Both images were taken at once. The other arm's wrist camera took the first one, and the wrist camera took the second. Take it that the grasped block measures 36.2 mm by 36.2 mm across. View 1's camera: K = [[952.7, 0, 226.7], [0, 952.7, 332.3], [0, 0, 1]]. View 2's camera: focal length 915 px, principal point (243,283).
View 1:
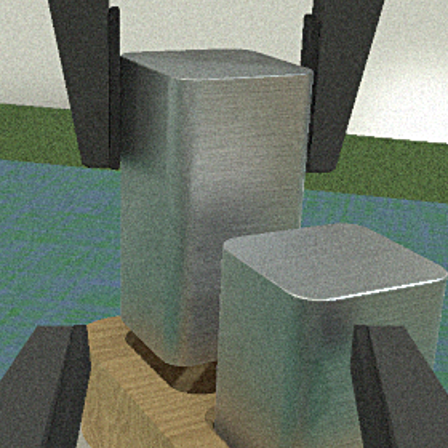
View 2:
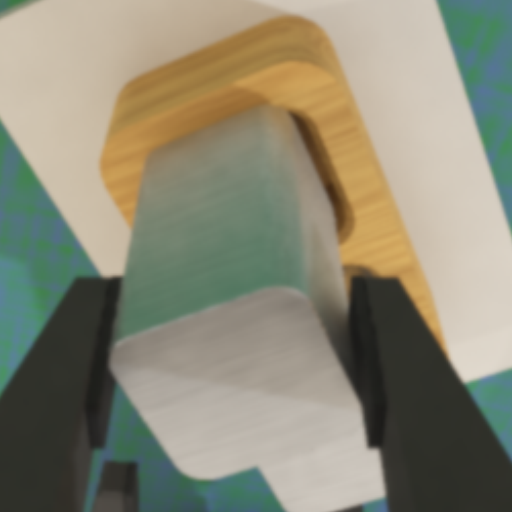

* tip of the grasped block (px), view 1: (204,328)
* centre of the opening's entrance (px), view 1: (218,349)
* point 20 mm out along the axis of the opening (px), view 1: (222,277)
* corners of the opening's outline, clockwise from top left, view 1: (124,332), (245,311), (317,365), (186,394)
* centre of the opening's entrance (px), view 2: (254,201)
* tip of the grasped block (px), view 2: (240,192)
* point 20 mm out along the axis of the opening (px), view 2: (255,247)
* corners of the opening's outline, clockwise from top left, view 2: (150,165), (298,105), (354,234), (216,284)
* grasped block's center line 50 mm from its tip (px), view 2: (239,326)
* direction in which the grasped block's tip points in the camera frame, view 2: [0.00, -0.58, 0.81]
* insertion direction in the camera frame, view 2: [0.00, -0.58, 0.81]
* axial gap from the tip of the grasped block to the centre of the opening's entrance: 3.7 mm
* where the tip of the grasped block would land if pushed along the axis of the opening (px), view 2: (240,184)
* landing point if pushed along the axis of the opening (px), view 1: (204,341)
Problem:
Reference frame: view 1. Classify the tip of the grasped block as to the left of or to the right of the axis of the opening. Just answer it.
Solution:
left
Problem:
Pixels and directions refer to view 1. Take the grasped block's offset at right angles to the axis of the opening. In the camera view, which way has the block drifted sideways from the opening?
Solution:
To the left
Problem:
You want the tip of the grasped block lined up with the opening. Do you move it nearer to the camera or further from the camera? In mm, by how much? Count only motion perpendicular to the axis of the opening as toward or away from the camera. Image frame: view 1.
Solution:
nearer, 4.2 mm
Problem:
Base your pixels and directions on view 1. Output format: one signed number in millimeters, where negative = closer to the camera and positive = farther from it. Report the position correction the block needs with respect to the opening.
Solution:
-4.2
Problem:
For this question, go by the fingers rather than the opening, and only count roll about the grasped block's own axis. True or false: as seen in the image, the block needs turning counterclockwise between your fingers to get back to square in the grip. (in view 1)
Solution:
False
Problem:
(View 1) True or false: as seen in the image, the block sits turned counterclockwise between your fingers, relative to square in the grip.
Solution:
True
